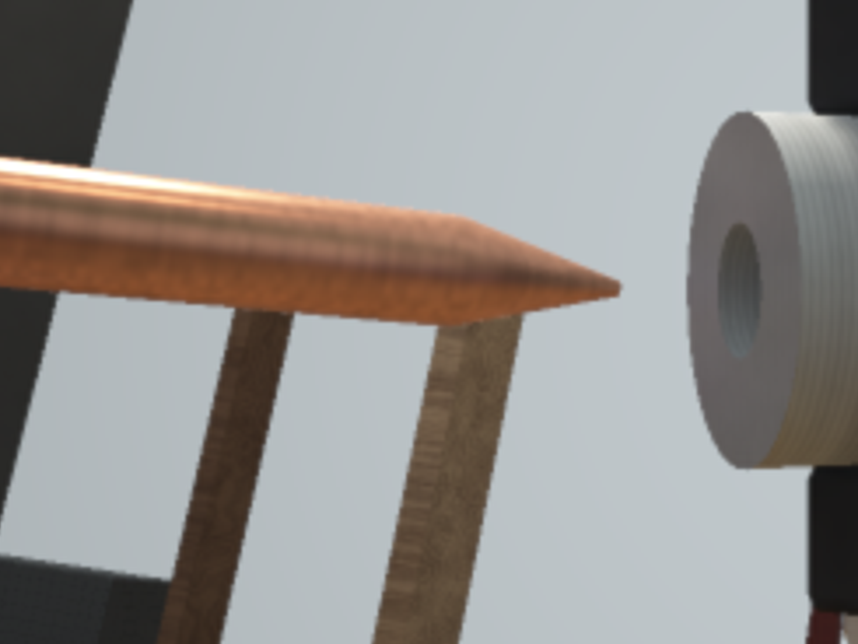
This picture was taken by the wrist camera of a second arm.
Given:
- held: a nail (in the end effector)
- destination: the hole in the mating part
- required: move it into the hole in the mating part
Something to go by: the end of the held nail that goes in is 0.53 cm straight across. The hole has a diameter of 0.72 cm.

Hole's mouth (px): x=738, y=290
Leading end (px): x=618, y=288
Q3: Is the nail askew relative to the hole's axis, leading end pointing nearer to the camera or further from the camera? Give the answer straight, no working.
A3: Further
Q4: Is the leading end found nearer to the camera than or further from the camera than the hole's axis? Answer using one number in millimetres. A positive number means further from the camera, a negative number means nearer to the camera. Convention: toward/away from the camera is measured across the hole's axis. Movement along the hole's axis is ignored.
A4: -3
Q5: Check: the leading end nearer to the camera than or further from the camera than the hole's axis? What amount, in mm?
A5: Nearer, 3 mm
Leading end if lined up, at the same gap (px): x=601, y=290
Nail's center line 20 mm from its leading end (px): x=166, y=240
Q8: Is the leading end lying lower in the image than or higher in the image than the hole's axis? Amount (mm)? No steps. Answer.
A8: 0 mm
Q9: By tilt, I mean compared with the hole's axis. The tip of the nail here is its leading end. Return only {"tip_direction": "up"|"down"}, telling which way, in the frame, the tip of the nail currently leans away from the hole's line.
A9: {"tip_direction": "down"}
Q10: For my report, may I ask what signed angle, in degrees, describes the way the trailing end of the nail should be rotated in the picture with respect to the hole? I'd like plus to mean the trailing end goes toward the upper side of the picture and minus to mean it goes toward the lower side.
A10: -6.0°
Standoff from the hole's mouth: 7 mm
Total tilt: 7.4°
